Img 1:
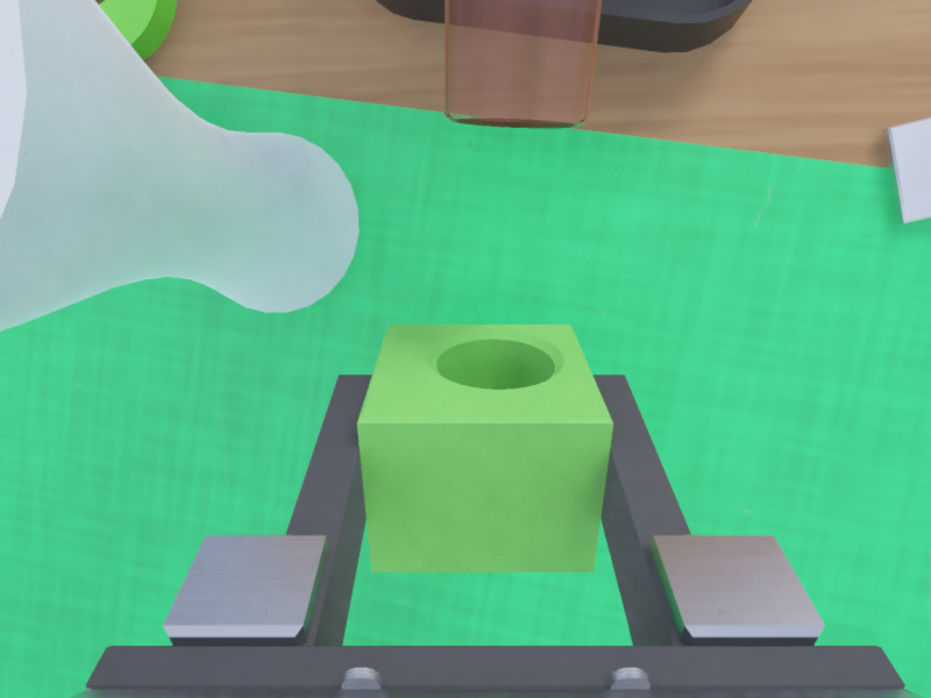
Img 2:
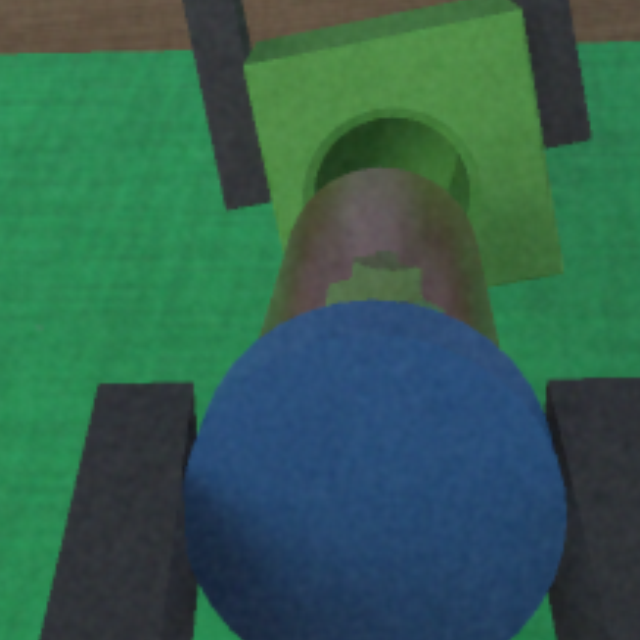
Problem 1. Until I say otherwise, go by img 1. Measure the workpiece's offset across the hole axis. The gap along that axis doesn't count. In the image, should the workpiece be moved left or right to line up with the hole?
Left
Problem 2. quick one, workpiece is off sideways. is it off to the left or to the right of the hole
to the right
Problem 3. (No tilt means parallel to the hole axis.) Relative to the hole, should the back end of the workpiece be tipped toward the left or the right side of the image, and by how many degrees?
Toward the left side, 2 degrees
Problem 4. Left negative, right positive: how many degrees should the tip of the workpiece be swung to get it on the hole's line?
2°
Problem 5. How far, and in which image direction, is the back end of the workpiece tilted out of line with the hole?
2° to the right
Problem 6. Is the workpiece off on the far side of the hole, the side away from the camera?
No
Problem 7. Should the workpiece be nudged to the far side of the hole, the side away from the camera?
Yes
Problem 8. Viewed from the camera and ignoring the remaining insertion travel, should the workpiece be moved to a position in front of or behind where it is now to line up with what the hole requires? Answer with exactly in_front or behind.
behind
